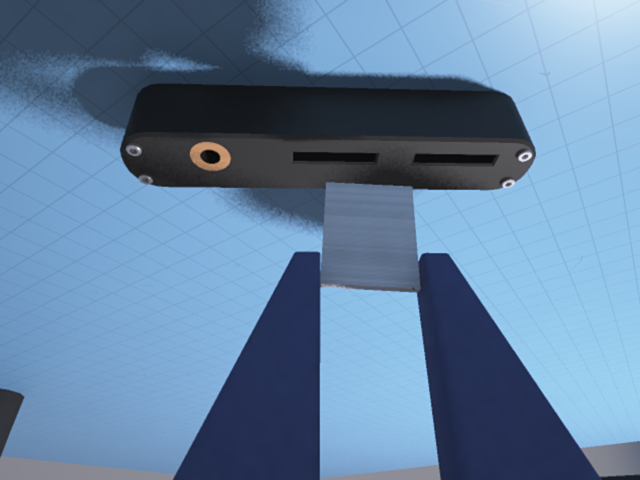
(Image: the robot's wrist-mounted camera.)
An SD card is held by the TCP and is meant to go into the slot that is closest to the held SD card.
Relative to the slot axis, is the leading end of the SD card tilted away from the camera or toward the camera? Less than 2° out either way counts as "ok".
ok

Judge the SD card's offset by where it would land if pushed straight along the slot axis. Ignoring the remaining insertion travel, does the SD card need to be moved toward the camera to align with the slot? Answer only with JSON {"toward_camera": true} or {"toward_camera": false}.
{"toward_camera": false}

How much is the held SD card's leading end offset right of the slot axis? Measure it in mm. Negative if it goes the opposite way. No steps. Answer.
9

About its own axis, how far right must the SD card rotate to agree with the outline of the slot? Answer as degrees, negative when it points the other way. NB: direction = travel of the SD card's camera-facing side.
2.2

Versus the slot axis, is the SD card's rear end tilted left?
yes

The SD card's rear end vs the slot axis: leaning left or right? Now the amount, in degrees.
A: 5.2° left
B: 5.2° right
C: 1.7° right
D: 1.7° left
A
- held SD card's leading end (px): [368, 186]
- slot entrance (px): [334, 158]

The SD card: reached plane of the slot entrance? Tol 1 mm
no
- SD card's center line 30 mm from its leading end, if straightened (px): [380, 279]
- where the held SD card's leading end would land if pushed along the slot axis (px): [363, 147]
